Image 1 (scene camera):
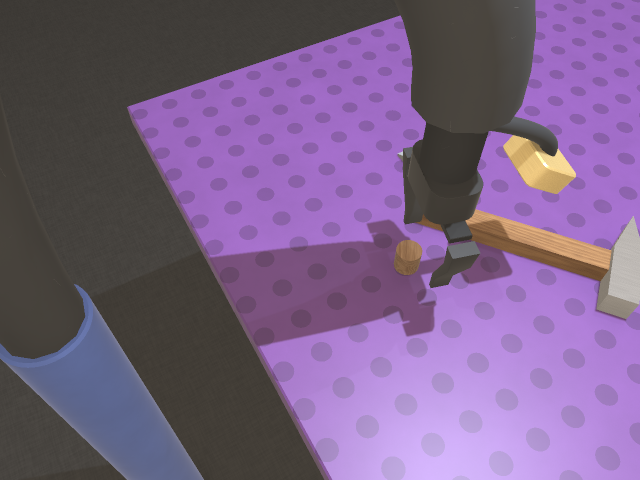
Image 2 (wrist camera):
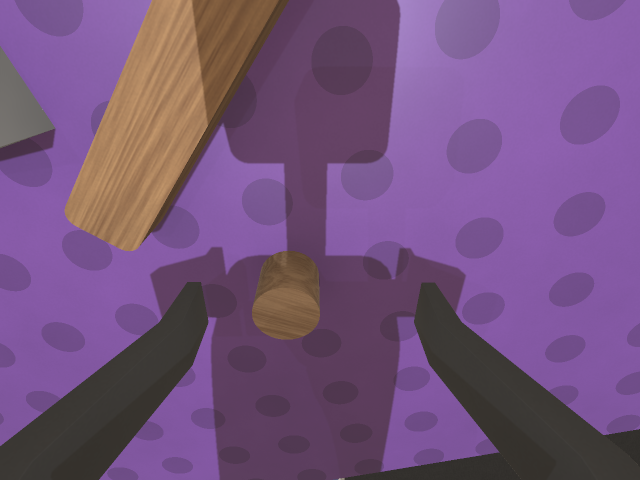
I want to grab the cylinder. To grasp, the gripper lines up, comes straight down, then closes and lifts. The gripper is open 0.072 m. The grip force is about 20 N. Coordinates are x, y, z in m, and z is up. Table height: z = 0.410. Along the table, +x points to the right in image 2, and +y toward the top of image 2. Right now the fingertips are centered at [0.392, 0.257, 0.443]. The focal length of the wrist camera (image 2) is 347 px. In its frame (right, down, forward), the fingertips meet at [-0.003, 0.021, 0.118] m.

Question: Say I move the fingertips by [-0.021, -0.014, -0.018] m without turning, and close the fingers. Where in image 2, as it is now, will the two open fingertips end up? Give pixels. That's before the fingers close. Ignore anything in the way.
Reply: [169, 301] and [348, 301]

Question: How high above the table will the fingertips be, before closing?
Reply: 0.014 m

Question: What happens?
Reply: It's held firmly, and lifts cleanly.
